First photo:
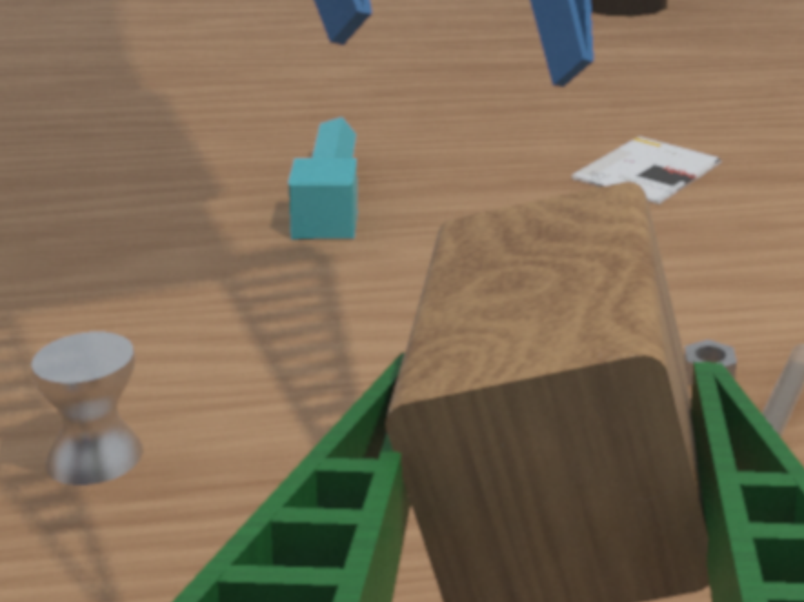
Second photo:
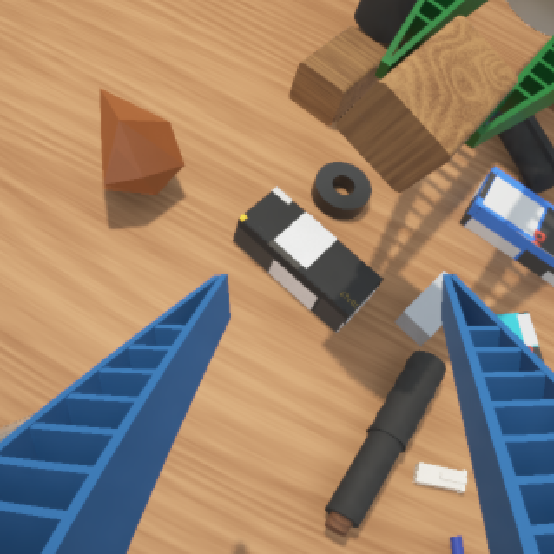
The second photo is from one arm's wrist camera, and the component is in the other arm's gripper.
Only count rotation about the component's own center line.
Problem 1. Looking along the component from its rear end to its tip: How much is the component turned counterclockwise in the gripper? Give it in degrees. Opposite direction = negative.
15
